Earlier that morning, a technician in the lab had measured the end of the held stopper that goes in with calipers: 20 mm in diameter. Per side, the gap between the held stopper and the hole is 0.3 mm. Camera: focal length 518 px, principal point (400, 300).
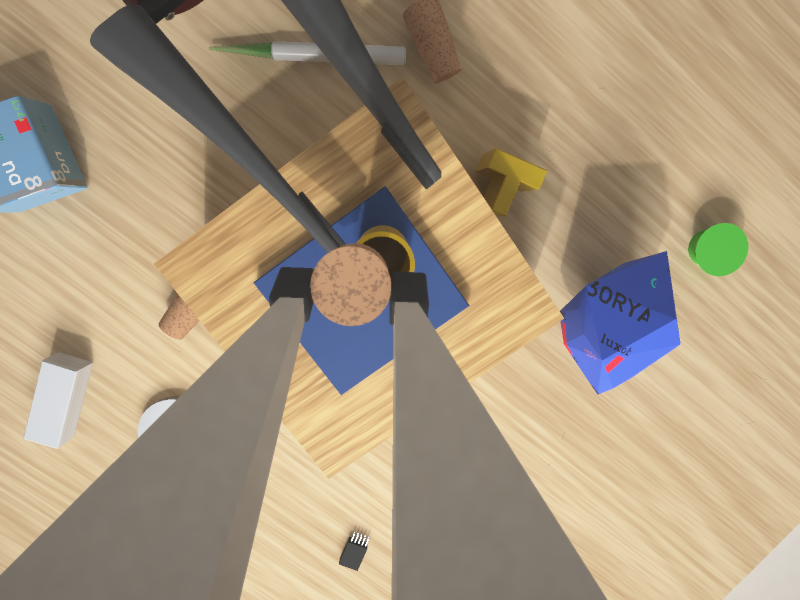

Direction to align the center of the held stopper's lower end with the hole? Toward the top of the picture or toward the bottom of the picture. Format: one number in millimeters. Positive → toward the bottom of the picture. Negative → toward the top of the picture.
0.1
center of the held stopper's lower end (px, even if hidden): (358, 268)
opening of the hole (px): (381, 265)
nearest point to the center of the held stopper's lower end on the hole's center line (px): (381, 269)
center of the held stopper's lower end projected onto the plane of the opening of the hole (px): (360, 264)
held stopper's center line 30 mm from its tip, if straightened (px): (353, 281)
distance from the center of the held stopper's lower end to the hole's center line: 7.7 mm
